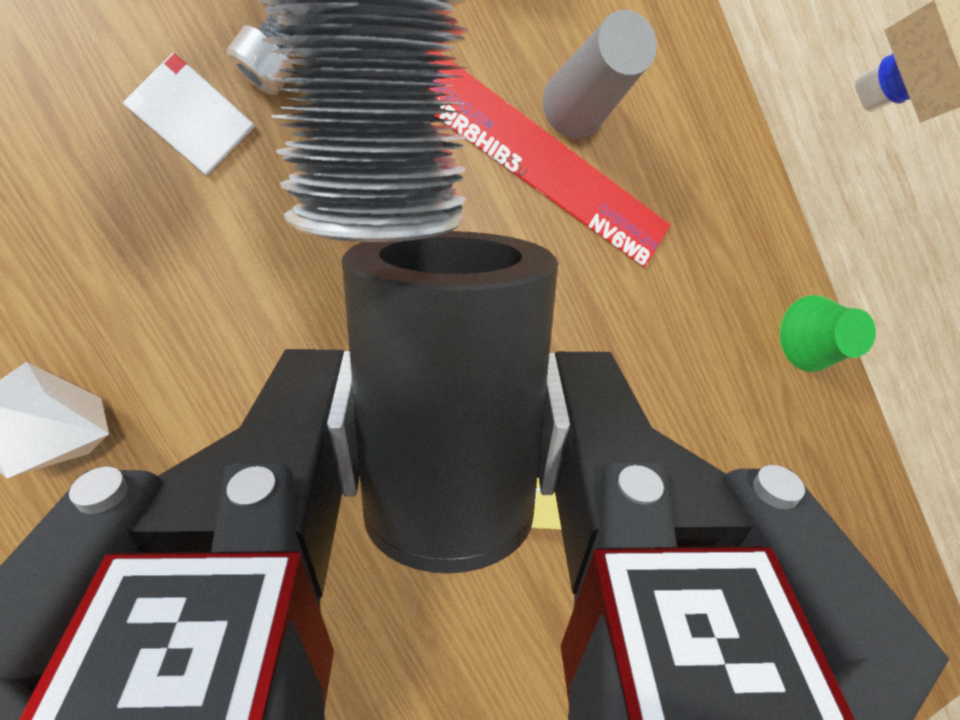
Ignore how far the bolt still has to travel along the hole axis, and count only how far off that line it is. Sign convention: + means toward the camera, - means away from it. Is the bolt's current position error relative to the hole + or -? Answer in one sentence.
The error is +.

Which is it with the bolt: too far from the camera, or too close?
Too close to the camera, 14.8 mm.

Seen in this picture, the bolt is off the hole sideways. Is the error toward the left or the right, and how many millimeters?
Toward the left, 7.4 mm

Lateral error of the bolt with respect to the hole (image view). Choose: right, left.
Left
